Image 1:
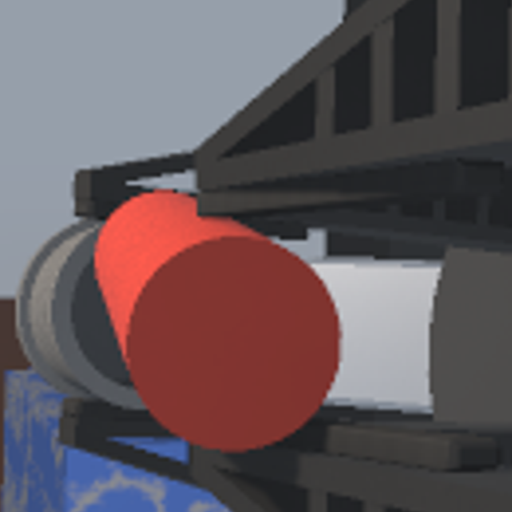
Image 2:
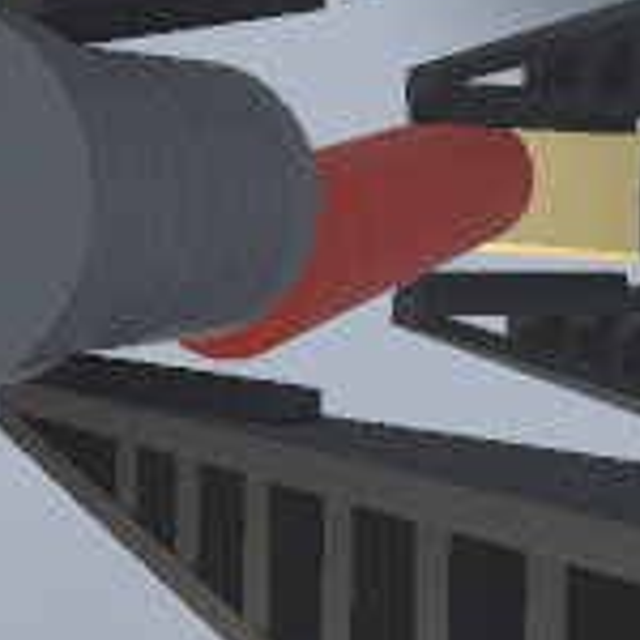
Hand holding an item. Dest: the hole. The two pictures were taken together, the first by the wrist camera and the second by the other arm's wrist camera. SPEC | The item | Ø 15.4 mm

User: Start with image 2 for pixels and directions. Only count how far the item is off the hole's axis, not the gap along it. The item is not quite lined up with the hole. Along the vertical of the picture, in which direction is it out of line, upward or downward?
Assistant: Downward
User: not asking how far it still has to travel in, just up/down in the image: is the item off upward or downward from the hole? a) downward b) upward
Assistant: a
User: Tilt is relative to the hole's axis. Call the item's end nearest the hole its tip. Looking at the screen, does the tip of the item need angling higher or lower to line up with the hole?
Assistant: Higher
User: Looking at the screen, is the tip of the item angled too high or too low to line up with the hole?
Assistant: Too low
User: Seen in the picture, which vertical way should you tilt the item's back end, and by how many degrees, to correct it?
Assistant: Down, 7°
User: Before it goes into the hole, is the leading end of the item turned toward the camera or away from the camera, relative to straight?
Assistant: toward
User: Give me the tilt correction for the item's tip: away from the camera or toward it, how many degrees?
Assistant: Away from the camera, 5°
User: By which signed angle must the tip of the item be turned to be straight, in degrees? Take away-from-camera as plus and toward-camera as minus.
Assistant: +5°
